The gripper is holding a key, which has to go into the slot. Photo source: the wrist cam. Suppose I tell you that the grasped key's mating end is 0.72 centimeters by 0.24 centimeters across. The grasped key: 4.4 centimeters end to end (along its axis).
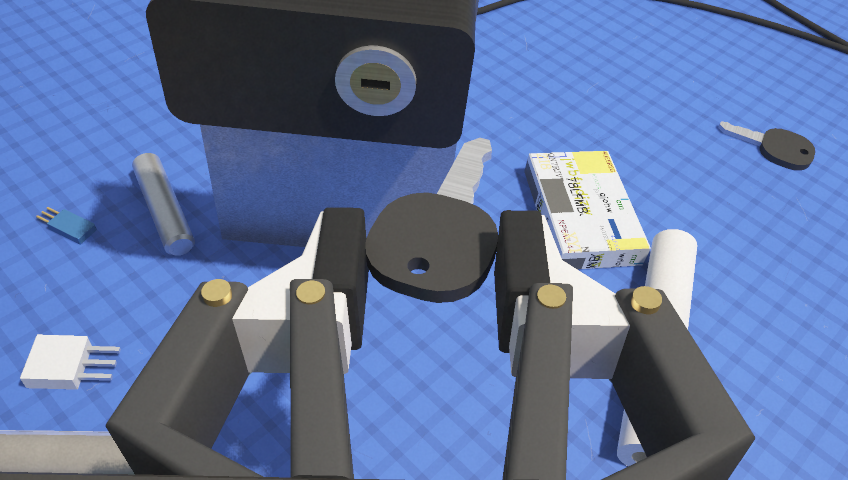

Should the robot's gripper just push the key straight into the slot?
Not yet. Swing the key's back end 18° to the right, pivoting on its tip. Turn it 5° clockwise, as seen from its back end. Shift the key 26.8 mm to the left and 12.6 mm further from the camera. Then slide it straight in.
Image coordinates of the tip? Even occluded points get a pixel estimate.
(484,143)
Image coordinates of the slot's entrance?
(375,84)
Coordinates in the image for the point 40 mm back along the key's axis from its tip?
(416,275)
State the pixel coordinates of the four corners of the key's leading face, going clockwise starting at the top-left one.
(479,137), (489,139), (488,148), (479,146)
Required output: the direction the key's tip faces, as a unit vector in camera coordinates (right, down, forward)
[0.36, -0.69, 0.63]
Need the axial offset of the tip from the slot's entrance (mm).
33.5 mm
